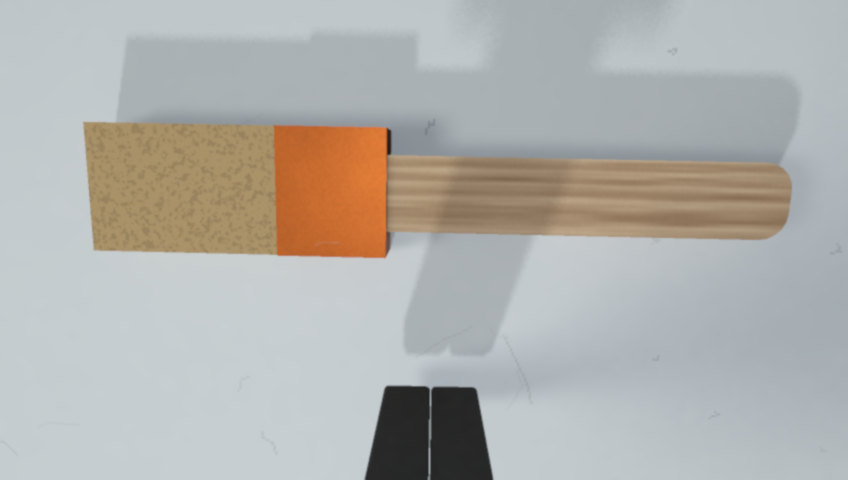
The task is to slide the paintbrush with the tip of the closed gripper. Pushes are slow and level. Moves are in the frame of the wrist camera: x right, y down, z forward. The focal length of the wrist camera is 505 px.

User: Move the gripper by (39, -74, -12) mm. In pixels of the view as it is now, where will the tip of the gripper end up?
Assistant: (597, 102)

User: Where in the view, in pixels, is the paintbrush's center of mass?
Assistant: (398, 192)

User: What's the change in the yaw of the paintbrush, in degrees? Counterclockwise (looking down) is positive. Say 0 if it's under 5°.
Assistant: 23

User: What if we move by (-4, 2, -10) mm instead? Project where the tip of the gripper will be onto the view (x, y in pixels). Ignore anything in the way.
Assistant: (414, 420)
